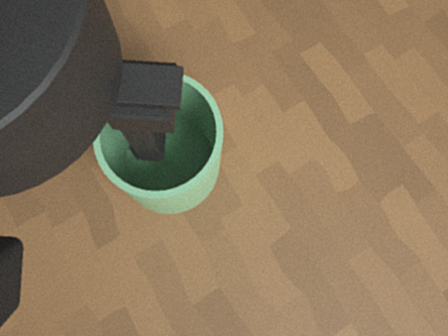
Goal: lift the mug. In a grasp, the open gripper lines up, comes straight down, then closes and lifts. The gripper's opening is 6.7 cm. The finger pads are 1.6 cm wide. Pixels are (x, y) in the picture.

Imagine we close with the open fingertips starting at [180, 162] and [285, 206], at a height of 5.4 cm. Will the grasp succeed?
Yes
